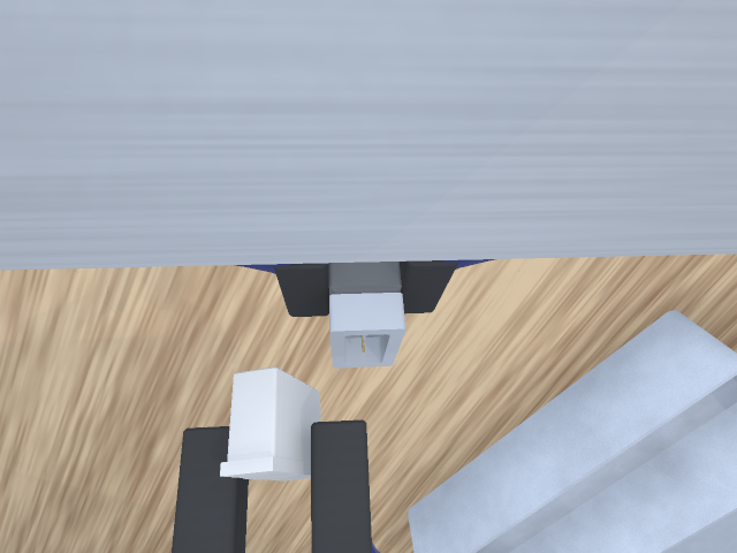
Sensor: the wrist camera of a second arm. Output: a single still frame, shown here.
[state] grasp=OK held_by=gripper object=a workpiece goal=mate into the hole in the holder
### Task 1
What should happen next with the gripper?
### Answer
Twist the workpiece 19° clockwise, as seen from its tail end. Shift the workpiece 17.2 mm to the right and 5.6 mm away from the viewer. Then slide it straight in.
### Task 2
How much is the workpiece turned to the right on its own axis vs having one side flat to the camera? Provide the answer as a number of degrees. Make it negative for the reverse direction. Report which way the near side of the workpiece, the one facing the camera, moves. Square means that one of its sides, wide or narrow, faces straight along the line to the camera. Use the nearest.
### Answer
-26
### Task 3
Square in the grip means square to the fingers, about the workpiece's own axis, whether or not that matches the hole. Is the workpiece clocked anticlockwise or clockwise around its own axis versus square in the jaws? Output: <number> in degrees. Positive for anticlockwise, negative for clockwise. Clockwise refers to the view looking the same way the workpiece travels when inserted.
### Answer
19
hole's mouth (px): [365, 351]
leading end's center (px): [280, 383]
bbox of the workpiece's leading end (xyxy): [231, 365, 321, 396]
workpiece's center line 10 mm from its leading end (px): [279, 437]
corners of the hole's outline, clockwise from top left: [344, 335], [390, 334], [381, 363], [344, 364]
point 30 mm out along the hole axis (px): [373, 507]
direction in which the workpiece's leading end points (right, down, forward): [-0.07, -0.88, 0.47]
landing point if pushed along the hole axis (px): [282, 345]
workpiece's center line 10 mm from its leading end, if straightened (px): [278, 437]
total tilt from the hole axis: 2°
